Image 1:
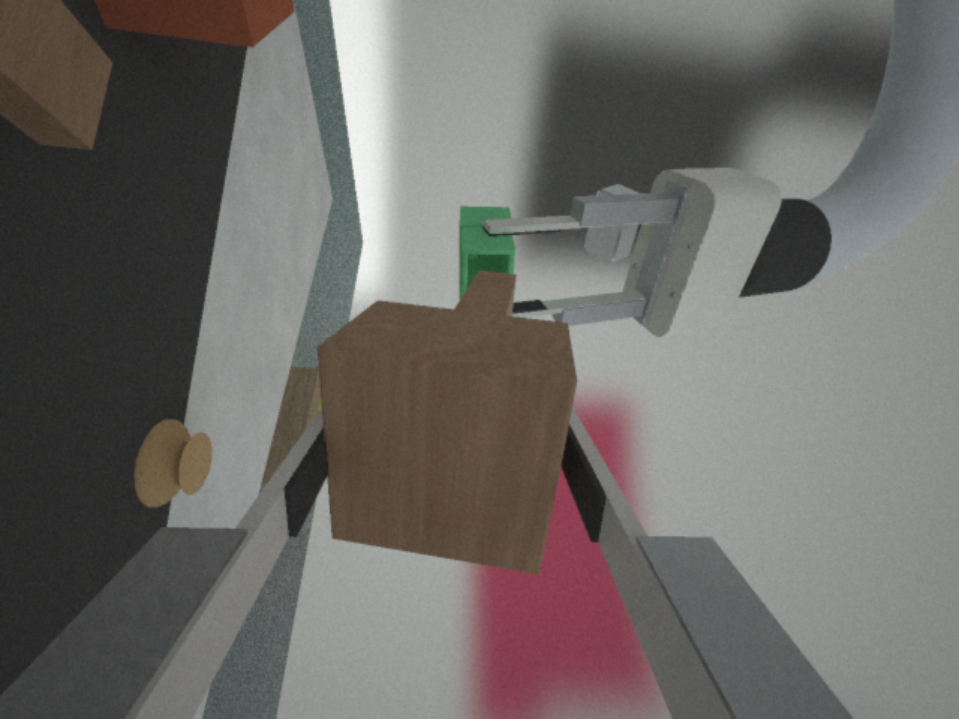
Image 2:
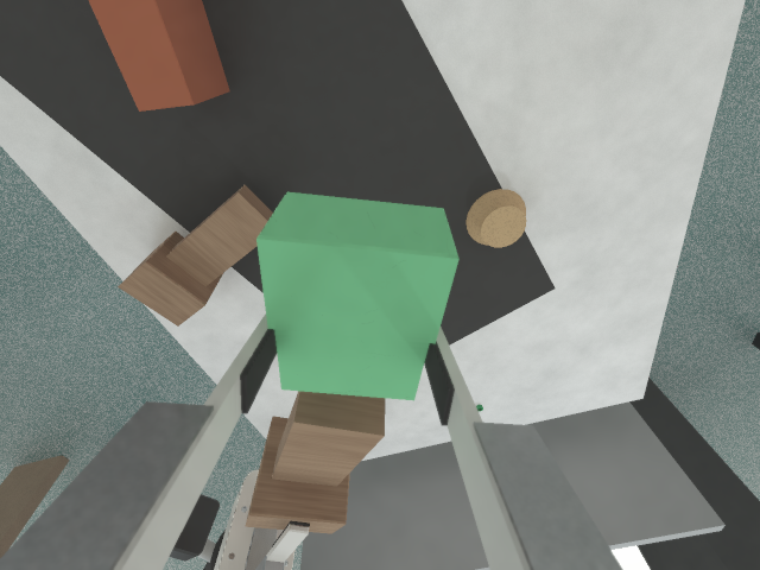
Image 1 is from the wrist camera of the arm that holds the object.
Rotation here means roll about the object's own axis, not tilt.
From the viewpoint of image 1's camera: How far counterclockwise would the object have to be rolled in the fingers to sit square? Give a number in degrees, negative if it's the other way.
1
